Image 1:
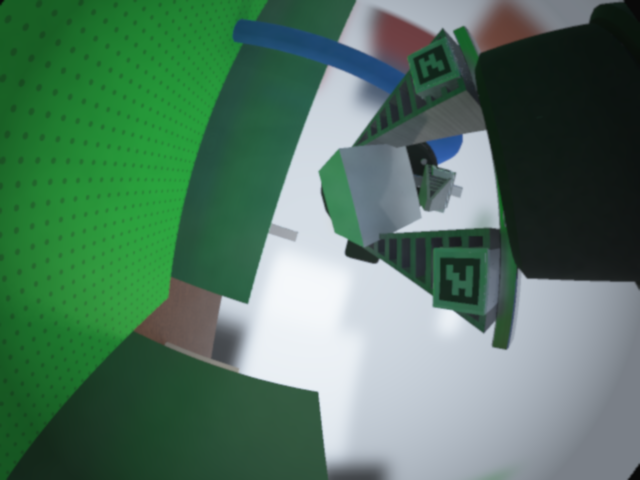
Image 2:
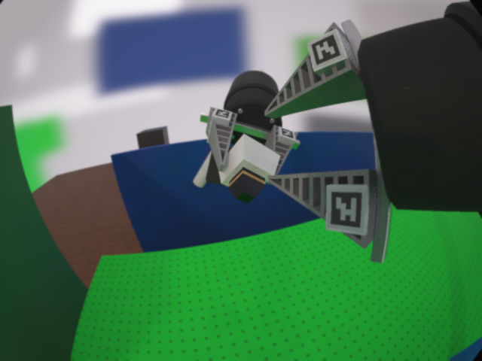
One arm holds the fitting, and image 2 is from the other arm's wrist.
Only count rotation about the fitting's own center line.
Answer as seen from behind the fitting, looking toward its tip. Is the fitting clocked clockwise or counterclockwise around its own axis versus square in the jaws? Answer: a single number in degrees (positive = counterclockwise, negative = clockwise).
18
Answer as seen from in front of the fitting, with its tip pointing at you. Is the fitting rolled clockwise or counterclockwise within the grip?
Clockwise
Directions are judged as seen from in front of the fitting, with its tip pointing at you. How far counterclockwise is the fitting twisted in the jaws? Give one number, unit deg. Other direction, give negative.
-18
